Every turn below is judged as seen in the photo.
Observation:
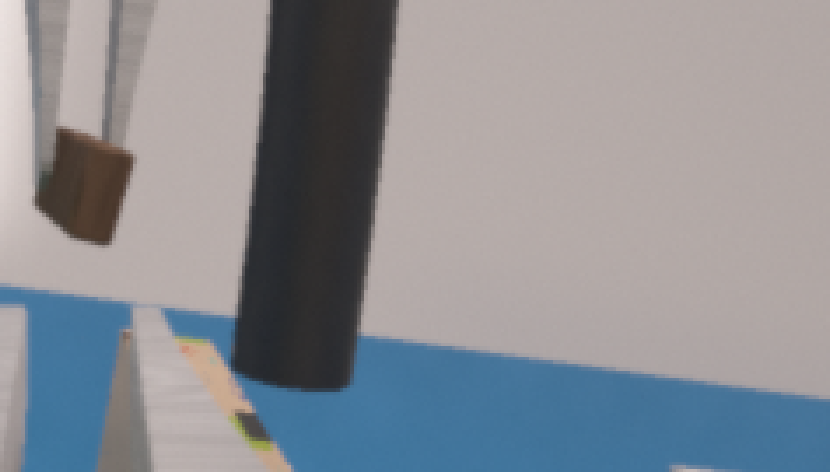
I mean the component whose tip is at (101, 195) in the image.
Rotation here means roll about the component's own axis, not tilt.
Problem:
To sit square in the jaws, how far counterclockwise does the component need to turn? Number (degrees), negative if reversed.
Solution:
8
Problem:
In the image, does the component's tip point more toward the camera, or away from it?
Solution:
Toward
